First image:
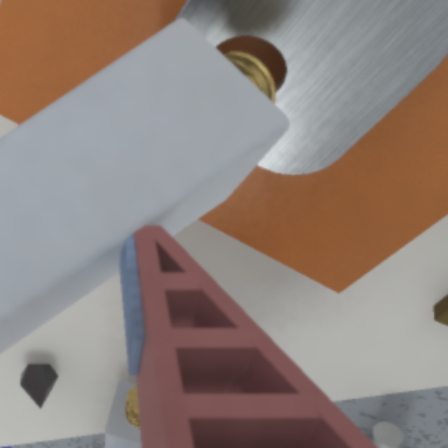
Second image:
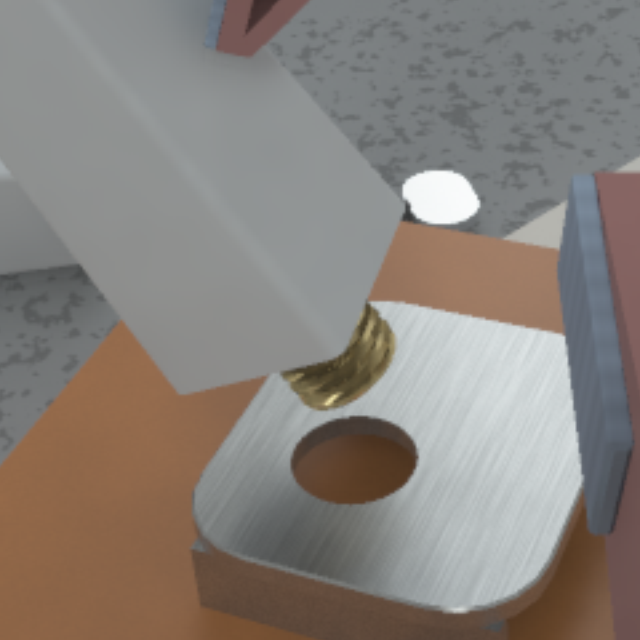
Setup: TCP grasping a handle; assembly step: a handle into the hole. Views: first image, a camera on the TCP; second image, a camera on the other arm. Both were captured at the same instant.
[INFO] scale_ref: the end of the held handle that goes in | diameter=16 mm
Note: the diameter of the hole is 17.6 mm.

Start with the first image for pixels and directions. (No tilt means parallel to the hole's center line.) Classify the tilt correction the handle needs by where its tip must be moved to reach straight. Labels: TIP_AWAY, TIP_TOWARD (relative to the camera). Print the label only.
TIP_TOWARD
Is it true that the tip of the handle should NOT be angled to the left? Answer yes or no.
no
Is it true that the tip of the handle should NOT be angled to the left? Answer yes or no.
no
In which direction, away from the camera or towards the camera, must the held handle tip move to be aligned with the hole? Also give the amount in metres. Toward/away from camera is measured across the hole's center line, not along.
Away, 0.004 m
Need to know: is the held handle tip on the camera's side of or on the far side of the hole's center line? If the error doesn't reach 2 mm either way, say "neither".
Camera's side
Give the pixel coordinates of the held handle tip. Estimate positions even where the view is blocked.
[244, 86]
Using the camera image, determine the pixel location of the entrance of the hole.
[245, 70]
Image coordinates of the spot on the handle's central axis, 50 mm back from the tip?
[71, 203]
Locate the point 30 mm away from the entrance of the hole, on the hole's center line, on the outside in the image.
[227, 157]
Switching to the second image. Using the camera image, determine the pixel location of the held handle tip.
[350, 368]
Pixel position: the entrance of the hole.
[354, 458]
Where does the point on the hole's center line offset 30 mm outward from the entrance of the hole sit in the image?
[336, 283]
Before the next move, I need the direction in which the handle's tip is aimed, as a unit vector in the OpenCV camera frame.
[0.56, 0.73, 0.40]
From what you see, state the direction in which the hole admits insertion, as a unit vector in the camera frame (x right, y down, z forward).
[0.09, 0.86, 0.51]
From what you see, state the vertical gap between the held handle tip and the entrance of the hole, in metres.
0.012 m
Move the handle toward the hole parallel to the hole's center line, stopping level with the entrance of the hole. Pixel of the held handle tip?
[357, 437]
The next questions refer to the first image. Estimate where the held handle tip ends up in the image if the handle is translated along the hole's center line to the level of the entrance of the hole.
[250, 54]
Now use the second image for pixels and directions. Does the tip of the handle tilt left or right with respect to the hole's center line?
Right
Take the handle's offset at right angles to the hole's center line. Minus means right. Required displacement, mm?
1 mm
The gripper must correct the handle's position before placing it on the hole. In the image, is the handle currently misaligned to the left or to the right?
To the right
